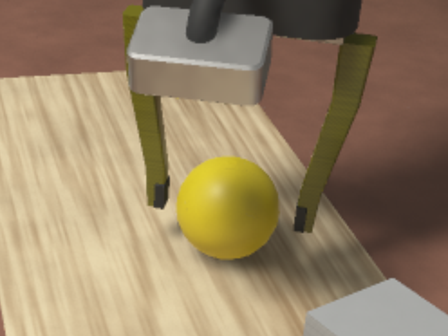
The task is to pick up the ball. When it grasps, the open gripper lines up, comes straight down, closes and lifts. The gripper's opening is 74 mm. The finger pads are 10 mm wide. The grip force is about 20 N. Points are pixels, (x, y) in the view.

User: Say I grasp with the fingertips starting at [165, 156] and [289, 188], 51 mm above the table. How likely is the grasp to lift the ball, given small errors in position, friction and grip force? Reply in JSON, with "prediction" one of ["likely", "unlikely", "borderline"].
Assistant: {"prediction": "unlikely"}
